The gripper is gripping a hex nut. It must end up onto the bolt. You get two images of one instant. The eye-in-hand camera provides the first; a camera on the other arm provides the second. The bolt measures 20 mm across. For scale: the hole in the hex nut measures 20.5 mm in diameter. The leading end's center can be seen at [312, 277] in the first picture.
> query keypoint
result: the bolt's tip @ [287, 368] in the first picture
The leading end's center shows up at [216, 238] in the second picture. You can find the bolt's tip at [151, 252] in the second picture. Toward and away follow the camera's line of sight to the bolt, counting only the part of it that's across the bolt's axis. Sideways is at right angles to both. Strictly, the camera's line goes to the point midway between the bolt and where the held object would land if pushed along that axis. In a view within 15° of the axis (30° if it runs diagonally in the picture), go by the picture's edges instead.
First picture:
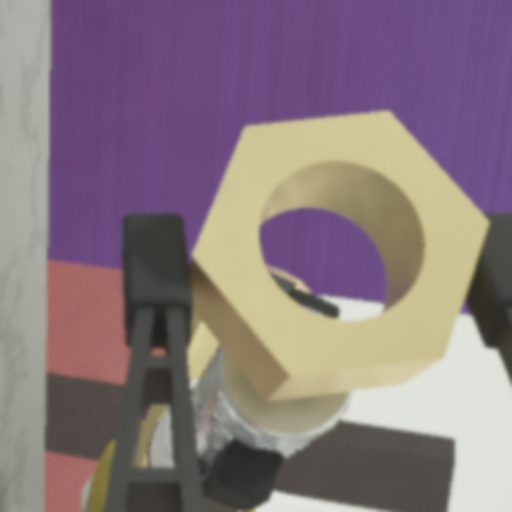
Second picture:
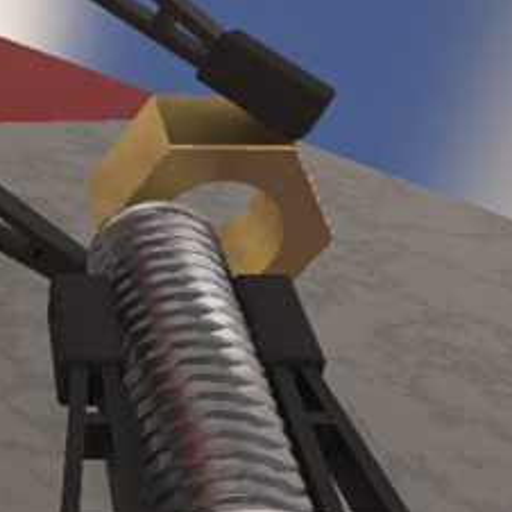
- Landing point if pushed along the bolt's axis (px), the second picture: [225, 264]
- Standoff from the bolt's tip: 7.0 mm
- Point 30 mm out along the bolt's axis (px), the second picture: [126, 153]
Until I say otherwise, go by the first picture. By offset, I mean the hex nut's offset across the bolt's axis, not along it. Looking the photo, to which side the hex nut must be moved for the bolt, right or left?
Left
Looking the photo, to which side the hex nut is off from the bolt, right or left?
Right
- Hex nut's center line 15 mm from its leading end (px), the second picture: [199, 188]
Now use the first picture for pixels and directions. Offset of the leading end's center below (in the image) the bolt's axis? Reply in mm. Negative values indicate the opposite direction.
-11.2
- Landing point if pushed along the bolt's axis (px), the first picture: [301, 291]
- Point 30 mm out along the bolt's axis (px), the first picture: [338, 314]
